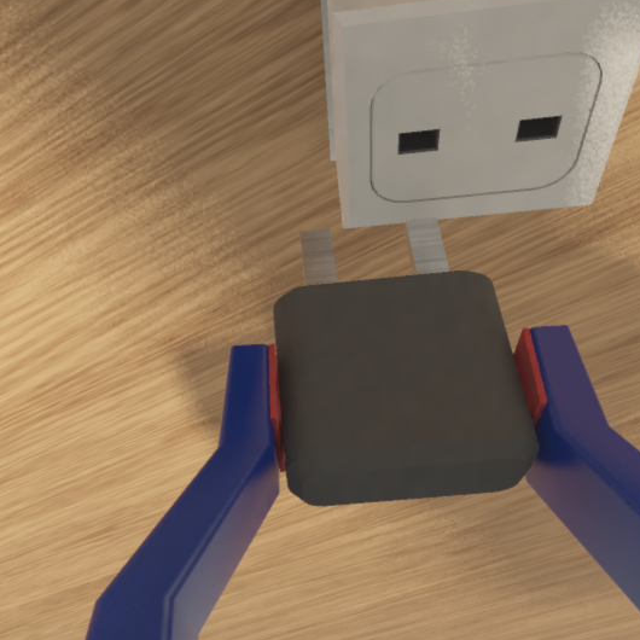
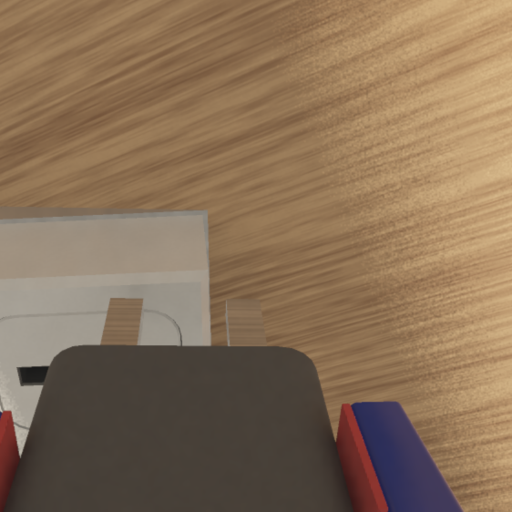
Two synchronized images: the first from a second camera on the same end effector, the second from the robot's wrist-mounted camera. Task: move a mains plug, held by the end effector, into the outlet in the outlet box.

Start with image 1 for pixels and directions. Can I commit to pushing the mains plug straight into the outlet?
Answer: Not yet. Tilt the mains plug's tail end 2° left, pivoting on its leading end. Move the mains plug 24.1 mm right and 15.3 mm to the near side. Then guide it straight in.
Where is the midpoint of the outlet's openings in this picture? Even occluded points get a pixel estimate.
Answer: x=477, y=135
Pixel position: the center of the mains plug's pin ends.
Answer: x=367, y=229
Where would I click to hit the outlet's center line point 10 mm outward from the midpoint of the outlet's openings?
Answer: x=487, y=173
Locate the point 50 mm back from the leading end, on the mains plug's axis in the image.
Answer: x=404, y=442
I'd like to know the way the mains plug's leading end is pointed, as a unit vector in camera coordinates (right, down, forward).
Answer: [-0.05, -0.83, 0.55]
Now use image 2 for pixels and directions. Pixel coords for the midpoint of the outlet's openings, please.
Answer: x=88, y=373
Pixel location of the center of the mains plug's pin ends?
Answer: x=184, y=305
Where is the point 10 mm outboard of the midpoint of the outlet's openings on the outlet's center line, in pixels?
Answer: x=81, y=410
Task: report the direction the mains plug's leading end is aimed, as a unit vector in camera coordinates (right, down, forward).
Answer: [0.02, -0.44, 0.90]
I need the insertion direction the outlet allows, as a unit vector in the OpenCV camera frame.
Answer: [-0.02, -0.43, 0.90]
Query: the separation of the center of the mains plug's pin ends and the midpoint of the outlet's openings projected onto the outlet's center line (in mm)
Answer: 3.4 mm
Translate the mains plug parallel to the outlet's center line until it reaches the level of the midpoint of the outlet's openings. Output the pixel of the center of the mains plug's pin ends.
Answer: x=184, y=294
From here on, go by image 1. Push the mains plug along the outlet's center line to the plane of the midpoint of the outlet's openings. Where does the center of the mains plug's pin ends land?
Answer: x=365, y=217
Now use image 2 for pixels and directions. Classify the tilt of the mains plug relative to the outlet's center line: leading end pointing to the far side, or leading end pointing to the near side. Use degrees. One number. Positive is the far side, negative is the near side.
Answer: -1
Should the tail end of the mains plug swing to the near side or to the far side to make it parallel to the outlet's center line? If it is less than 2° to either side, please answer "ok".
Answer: ok
